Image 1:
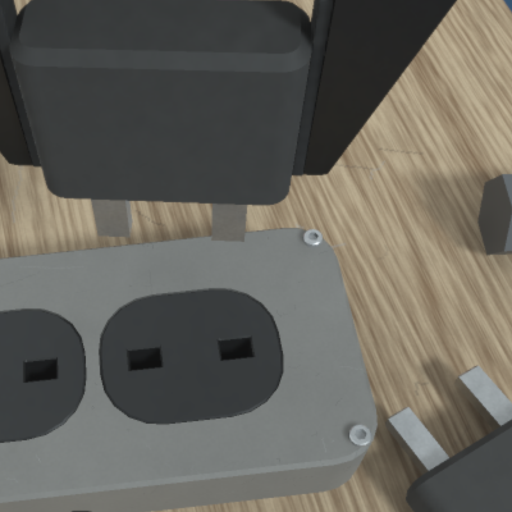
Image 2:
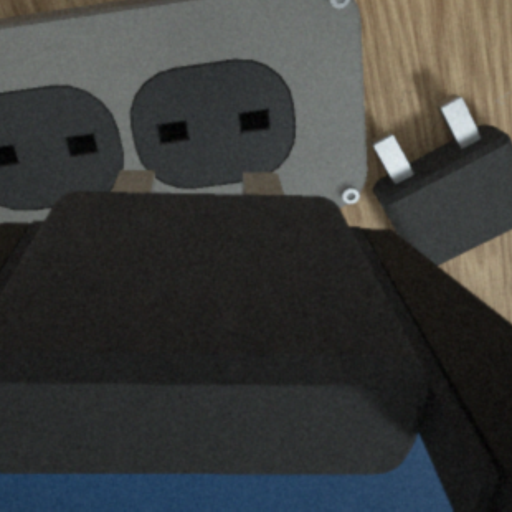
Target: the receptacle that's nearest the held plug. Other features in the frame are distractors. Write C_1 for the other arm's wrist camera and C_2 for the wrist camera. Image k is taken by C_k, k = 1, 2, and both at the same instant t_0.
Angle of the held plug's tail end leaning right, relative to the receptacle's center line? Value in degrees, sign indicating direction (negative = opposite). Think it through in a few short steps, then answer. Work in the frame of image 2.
Tip at x=199, y=180
30 mm back along its center line: x=196, y=292
If it were straight, that would be at x=195, y=292
The difference has a component of 1.4 px right
At about 8.16 px/mm, that's 1.4 / 8.16 = 0.2 mm
Its tail end leans asin(0.2 / 30) = 0° that way
Final answer: 0

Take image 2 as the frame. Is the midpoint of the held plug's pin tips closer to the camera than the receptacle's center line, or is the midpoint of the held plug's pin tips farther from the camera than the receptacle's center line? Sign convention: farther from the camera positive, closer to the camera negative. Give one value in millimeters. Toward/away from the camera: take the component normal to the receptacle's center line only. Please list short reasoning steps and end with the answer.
Image 2: tip at x=199, y=180, receptacle at x=213, y=126
Image 1: tip at x=171, y=232, receptacle at x=190, y=352
Let g be the gap along the axis, d the offset away from image 2's camera, and s the offset to the right in image 2
s ≈ -3.1 mm
In image 2 it looks 9.6 mm out along the axis: 0.36 g + 0.93 d + 0.03 s = 9.6
In image 1 it looks 23.7 mm out along the axis: 0.46 g - 0.88 d - 0.06 s = 23.7
Solving: g = 40.8 mm, d = -5.4 mm
Final answer: -5.4

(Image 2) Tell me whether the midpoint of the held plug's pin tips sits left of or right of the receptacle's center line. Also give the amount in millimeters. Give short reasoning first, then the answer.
Tip at x=199, y=180, receptacle at x=213, y=126
Gap along the axis ≈ 40.9 mm
Pushed straight in, it lands at x=201, y=108
Its miss has a component of 11.8 px left
Scale that way ≈ 3.77 px/mm
Offset = 11.8 / 3.77 = 3.1 mm
Final answer: left, 3.1 mm

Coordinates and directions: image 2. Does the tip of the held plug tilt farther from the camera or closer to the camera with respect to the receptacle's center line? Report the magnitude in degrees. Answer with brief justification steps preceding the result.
If it were straight, the held plug would be seen about 27° from end-on
It's seen about 27° from end-on
Its tail end leans 27 - 27 = 0°
Final answer: 0°

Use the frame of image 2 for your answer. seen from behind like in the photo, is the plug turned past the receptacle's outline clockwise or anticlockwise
clockwise
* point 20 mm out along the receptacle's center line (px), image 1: x=188, y=310
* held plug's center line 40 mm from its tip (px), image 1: x=162, y=68
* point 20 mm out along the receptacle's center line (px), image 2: x=214, y=158
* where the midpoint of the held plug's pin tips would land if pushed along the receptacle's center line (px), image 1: x=178, y=333
